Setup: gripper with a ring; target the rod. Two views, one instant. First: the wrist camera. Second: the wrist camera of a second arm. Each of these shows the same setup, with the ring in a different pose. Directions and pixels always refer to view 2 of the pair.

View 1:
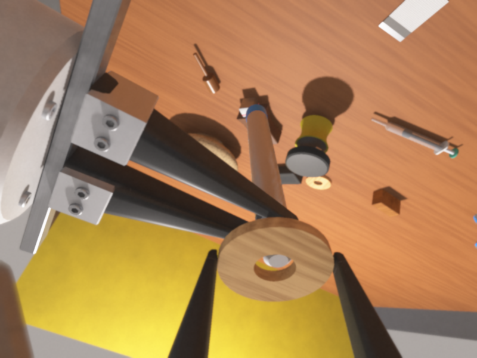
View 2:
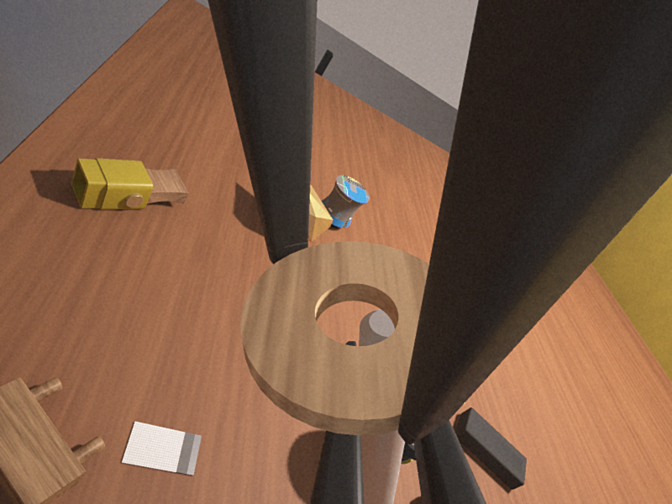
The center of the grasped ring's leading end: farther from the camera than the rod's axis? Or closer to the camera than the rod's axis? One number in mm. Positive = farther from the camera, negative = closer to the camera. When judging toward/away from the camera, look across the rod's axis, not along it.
-8.5
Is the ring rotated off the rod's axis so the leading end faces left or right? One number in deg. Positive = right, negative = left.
-2
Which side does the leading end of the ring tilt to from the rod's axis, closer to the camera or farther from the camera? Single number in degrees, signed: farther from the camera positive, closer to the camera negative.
2
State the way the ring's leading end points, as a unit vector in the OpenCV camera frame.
[-0.03, 0.77, 0.64]

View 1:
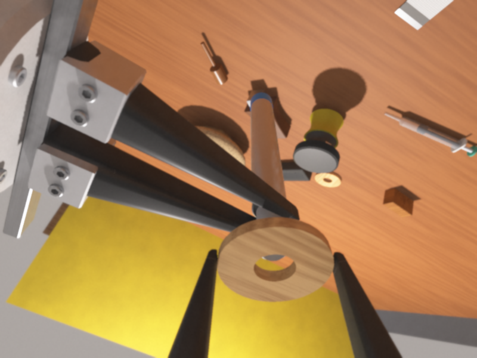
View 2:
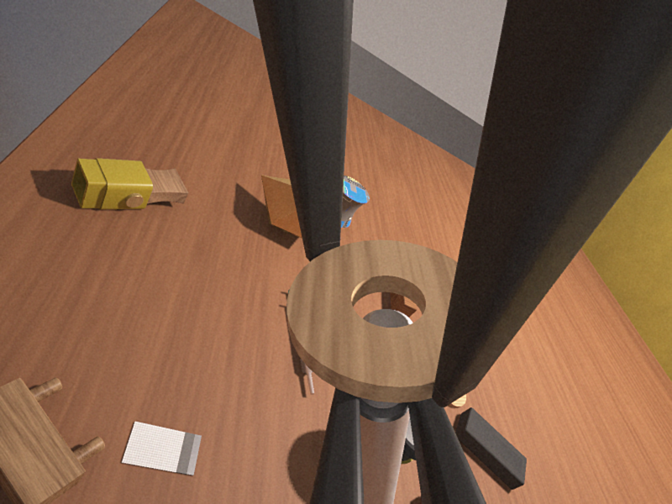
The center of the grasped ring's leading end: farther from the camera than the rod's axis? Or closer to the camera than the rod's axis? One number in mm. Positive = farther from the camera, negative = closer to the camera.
-0.2
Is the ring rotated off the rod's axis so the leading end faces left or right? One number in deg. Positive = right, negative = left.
0
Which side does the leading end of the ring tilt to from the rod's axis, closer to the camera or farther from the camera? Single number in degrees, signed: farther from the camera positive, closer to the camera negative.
0
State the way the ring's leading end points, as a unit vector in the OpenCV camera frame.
[0.00, 0.79, 0.61]

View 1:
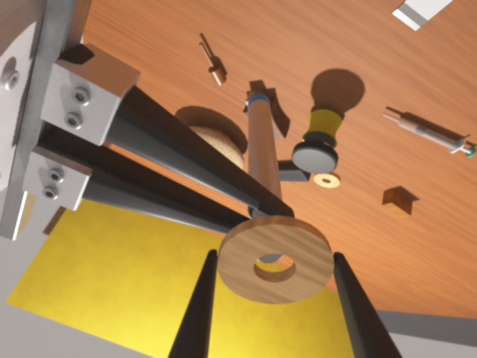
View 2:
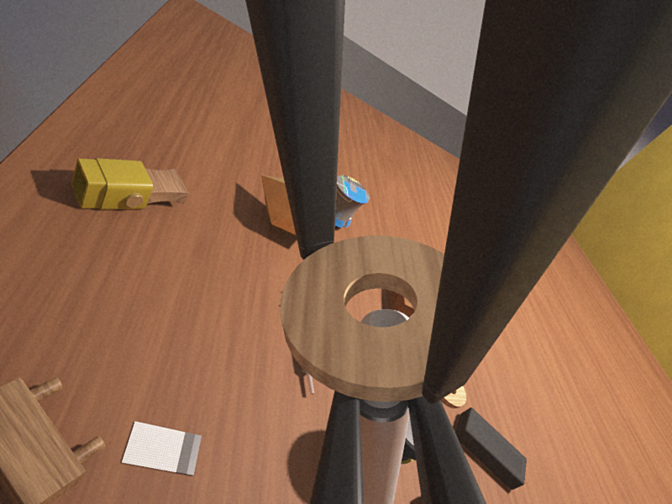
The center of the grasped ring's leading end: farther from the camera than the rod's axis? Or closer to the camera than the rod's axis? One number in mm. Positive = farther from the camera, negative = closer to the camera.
0.7
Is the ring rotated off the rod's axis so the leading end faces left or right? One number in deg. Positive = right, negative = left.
1
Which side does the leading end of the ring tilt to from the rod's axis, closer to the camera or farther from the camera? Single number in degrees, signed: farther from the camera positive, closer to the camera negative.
3
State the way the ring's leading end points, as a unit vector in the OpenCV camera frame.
[0.03, 0.75, 0.66]

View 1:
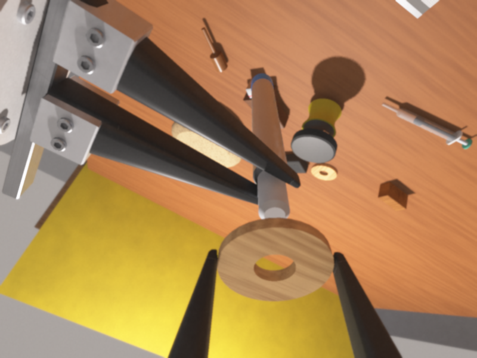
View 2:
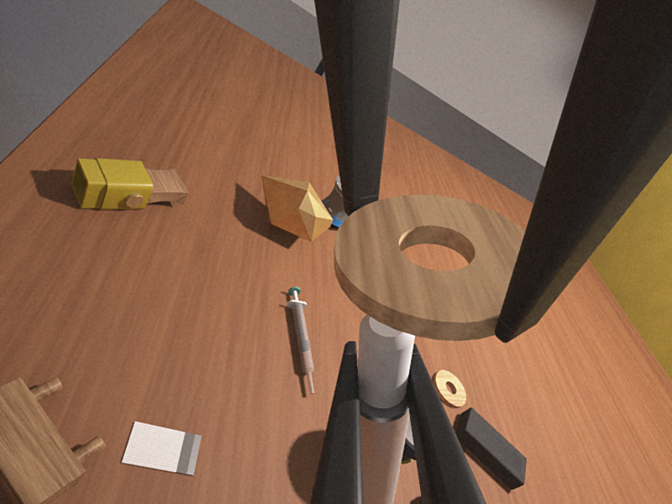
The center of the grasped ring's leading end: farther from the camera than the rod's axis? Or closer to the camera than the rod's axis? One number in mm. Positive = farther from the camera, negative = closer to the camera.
6.7
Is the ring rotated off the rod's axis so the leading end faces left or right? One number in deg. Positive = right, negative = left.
0
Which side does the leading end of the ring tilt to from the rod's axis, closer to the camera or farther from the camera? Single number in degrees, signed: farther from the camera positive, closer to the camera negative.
0
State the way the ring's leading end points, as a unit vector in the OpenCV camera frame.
[-0.01, 0.79, 0.61]

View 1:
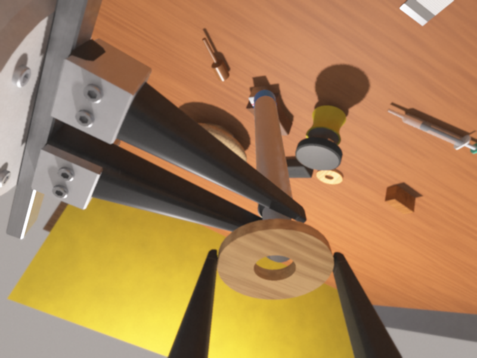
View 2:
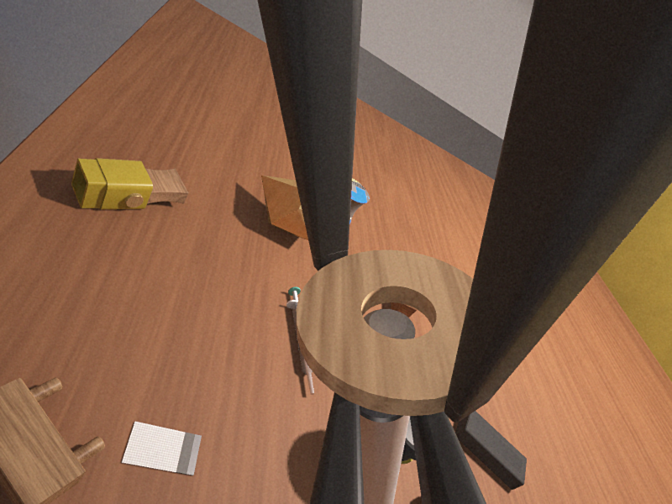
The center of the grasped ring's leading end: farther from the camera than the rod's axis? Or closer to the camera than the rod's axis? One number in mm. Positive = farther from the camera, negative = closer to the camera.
-1.6
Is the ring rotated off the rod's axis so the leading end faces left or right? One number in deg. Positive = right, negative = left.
-1
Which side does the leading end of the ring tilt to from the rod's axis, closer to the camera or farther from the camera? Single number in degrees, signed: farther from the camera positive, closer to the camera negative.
-1
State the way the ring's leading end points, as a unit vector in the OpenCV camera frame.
[-0.02, 0.80, 0.60]

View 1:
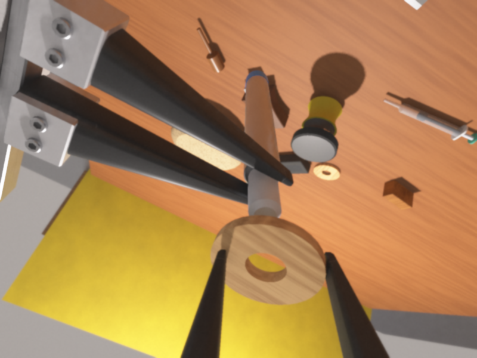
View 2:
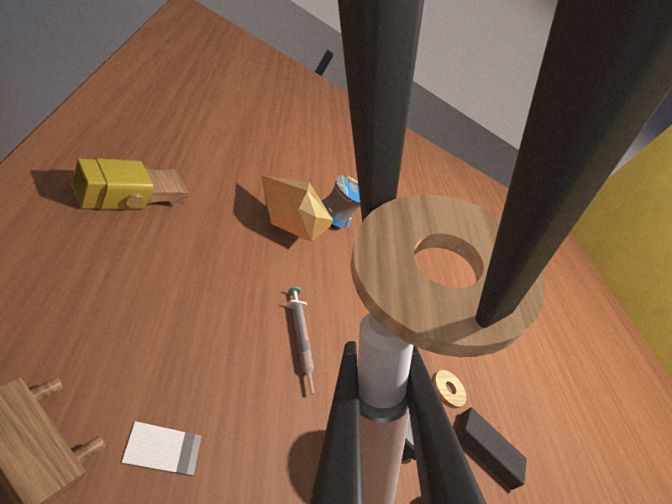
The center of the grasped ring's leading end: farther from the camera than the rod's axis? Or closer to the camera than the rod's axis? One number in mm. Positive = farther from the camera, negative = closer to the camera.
11.1
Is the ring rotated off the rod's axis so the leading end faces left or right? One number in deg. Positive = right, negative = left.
-8
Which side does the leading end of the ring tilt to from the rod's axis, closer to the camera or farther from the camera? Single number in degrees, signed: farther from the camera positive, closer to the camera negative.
10
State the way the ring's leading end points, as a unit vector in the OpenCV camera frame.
[-0.10, 0.65, 0.75]
